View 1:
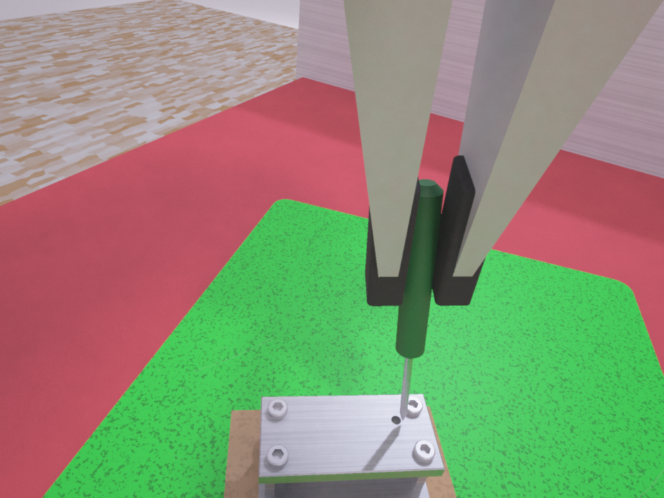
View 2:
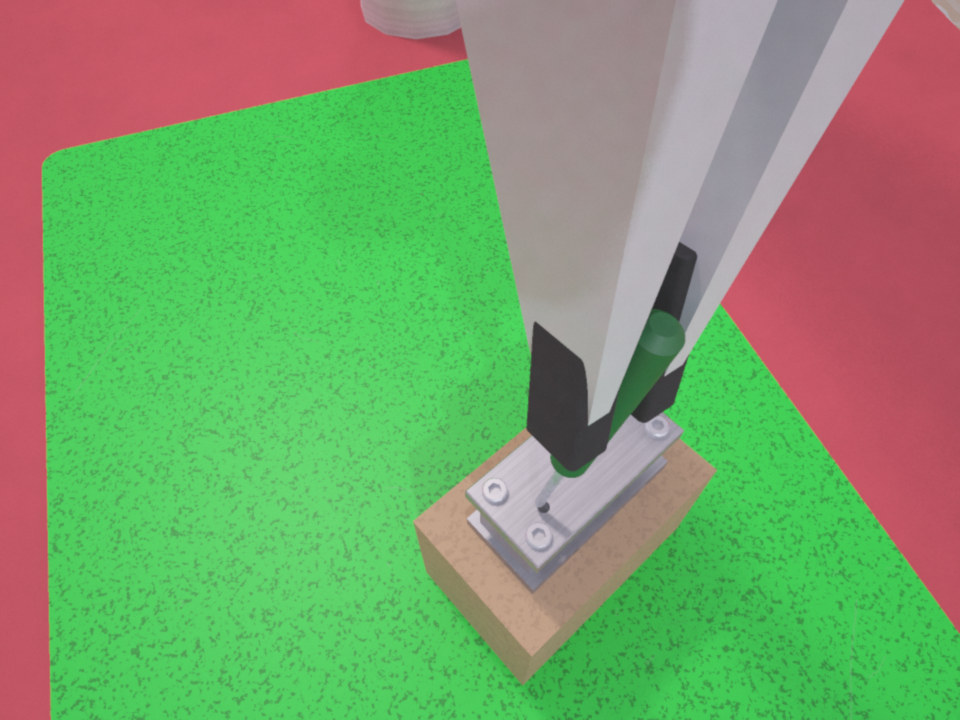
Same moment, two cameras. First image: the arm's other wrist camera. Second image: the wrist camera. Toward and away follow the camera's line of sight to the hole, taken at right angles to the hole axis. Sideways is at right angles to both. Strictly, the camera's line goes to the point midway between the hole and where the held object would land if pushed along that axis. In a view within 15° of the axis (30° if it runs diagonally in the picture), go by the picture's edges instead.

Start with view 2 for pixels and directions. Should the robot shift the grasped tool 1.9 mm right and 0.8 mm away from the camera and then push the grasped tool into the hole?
Not yet. Swing the grasped tool's top 10° left, pivoting on its lower end. Then make that move, and push it straight in.
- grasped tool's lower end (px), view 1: (402, 420)
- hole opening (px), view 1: (396, 420)
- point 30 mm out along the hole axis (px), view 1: (415, 361)
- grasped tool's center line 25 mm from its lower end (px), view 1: (408, 363)
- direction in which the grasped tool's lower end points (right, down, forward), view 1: [0.01, 0.87, 0.50]
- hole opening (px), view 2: (543, 507)
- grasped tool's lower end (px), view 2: (536, 506)
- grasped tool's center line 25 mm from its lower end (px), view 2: (562, 470)
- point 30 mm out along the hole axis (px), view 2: (553, 456)
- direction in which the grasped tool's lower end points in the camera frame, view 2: [-0.16, 0.51, 0.85]
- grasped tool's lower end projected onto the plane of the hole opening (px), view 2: (536, 508)
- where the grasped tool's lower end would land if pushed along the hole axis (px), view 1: (401, 422)
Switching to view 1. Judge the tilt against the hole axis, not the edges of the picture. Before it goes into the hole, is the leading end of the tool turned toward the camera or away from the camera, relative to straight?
toward
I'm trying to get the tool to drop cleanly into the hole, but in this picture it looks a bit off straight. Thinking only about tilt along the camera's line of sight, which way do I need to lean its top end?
Toward the camera
